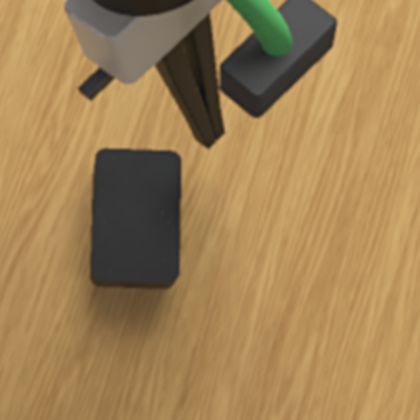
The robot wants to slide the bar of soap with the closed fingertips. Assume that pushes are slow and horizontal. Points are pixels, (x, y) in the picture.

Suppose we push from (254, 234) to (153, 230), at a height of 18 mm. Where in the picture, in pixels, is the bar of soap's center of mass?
(135, 218)

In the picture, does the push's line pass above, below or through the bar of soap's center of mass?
Below it

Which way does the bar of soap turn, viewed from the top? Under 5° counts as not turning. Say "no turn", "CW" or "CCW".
CW
